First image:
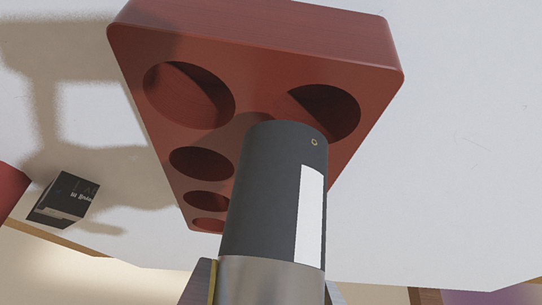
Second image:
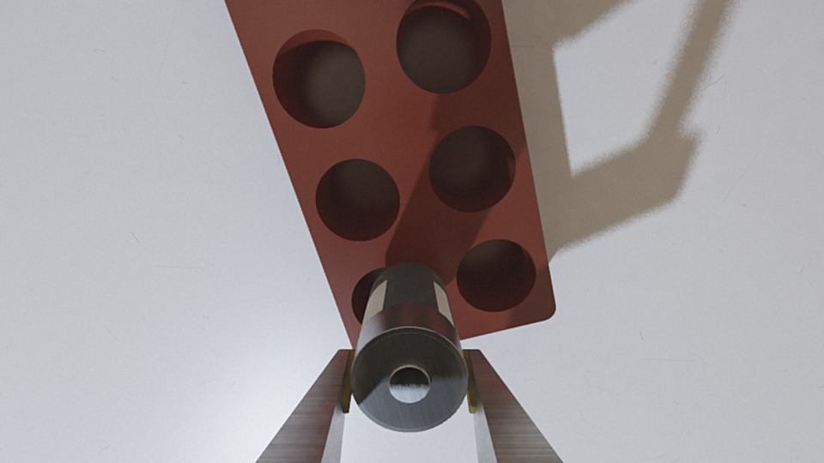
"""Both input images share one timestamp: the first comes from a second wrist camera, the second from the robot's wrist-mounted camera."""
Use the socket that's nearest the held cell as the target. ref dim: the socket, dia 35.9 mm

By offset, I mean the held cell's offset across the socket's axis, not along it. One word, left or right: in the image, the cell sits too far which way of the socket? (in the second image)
right
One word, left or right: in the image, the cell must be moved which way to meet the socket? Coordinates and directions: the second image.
left
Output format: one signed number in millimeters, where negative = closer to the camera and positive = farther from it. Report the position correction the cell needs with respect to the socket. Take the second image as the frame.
8.0
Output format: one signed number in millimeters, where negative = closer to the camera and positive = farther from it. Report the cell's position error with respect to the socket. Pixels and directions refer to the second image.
-8.0
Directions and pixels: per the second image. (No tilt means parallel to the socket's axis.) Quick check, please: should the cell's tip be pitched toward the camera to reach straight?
Yes
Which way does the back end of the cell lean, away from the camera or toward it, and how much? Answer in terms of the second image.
Toward the camera, 6 degrees.
